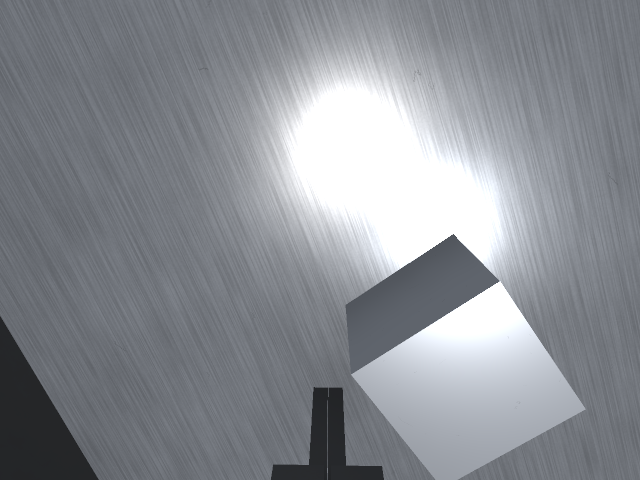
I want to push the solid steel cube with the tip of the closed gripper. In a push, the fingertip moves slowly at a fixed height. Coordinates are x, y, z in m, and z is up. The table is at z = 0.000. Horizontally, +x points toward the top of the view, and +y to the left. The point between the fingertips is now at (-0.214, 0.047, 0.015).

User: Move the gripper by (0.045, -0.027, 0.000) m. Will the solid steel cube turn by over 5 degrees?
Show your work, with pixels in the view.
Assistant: The push goes from (327, 404) to (396, 307).
In the view, it goes mostly up.
The center of mass is at (448, 349). Projected to the push's height, it's at (441, 334).
The push's line passes left of the center of mass.
Pushing up, left of the center of mass, turns it clockwise.
Answer: Yes
